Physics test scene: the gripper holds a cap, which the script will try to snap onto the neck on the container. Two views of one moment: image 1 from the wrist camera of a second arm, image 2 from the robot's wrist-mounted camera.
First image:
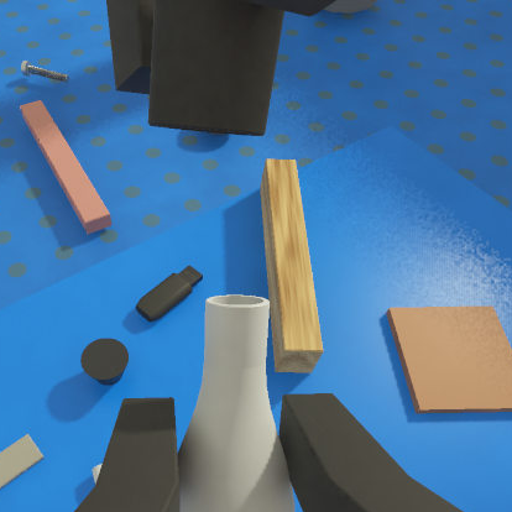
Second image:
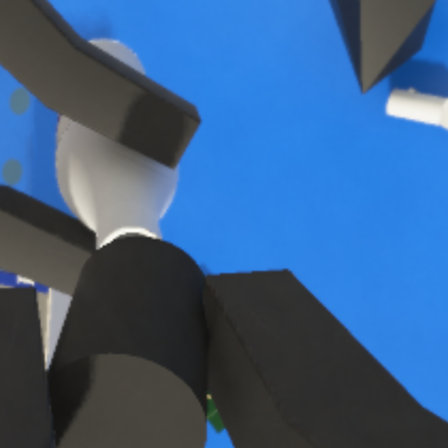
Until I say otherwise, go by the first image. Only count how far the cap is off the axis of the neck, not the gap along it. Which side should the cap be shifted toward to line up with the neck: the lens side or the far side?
the far side
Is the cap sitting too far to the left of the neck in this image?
Yes
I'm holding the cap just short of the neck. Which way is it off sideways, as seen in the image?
Left.
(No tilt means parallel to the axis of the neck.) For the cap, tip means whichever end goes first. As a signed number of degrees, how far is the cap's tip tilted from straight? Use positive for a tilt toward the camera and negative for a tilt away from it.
-8°
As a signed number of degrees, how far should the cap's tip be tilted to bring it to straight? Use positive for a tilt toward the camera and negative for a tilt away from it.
+8°
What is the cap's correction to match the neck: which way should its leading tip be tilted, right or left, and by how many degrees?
Right, 6 degrees
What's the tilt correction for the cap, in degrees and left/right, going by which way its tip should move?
6° right
